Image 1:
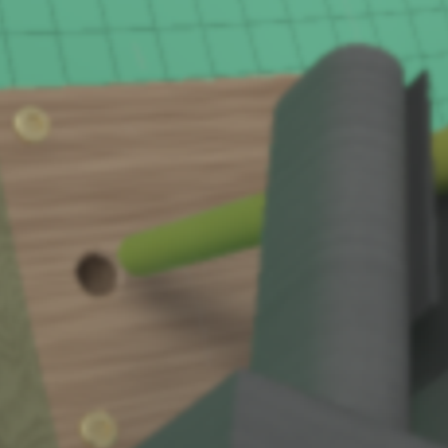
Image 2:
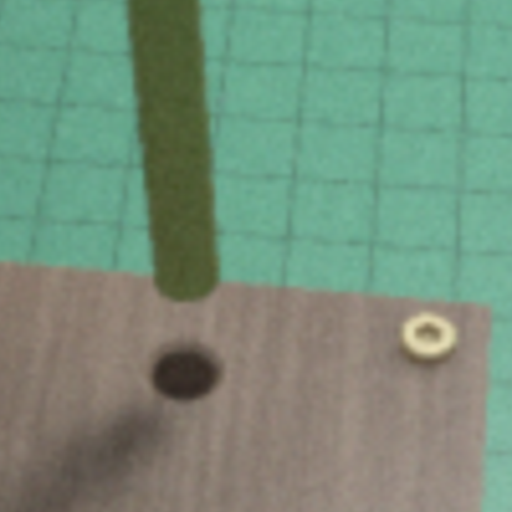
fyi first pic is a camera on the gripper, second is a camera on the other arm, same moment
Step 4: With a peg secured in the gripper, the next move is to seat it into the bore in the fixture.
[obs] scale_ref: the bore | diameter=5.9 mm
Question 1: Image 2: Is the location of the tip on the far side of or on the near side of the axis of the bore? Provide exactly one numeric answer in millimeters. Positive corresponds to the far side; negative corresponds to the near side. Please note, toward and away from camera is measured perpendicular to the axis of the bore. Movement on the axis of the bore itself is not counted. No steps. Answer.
0.0
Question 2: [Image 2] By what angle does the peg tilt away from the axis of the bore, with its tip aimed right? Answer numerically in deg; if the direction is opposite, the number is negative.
5
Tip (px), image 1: (138, 255)
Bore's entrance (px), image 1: (99, 274)
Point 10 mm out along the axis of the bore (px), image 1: (132, 258)
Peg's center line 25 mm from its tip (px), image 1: (231, 228)
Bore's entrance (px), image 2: (183, 370)
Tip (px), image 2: (187, 279)
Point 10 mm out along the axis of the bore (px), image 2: (186, 292)
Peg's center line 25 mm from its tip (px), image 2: (165, 32)
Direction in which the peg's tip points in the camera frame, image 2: [0.10, 0.61, 0.79]
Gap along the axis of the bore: 11.7 mm
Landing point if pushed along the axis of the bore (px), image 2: (184, 371)
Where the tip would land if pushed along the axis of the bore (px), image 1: (99, 273)
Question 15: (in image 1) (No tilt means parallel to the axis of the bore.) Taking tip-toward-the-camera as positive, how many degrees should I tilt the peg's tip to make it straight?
4 degrees
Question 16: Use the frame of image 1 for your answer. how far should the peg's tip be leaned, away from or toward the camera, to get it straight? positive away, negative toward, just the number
-4°
